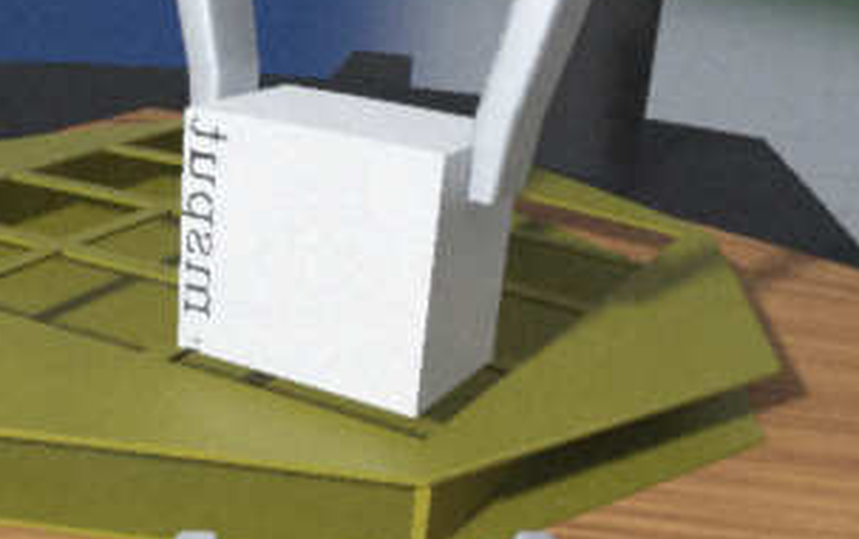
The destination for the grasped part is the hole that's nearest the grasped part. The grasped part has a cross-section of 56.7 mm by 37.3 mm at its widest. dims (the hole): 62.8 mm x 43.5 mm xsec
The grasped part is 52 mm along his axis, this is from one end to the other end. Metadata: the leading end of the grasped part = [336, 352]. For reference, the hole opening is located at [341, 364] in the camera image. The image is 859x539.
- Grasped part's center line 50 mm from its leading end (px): [355, 125]
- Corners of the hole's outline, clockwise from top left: [165, 359], [274, 304], [511, 371], [425, 440]
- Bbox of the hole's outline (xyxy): [165, 304, 511, 440]
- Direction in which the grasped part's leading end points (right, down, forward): [-0.09, 0.84, 0.53]
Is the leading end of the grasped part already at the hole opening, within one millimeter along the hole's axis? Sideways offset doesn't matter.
No
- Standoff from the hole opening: 0.0036 m
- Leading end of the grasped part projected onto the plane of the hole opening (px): [335, 368]
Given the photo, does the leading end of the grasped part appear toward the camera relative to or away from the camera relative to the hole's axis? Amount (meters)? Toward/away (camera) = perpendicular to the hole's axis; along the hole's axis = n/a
Toward, 0.0022 m
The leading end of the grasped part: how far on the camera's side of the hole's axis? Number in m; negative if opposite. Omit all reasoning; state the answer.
+0.0022
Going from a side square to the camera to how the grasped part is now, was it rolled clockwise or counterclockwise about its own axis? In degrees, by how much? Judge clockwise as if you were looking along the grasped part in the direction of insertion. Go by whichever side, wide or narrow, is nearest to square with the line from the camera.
Clockwise, 29°
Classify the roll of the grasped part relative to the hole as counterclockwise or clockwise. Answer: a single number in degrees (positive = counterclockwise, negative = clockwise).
0
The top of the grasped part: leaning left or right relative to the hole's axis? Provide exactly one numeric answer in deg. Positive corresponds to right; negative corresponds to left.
0
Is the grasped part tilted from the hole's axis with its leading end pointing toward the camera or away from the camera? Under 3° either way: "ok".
ok
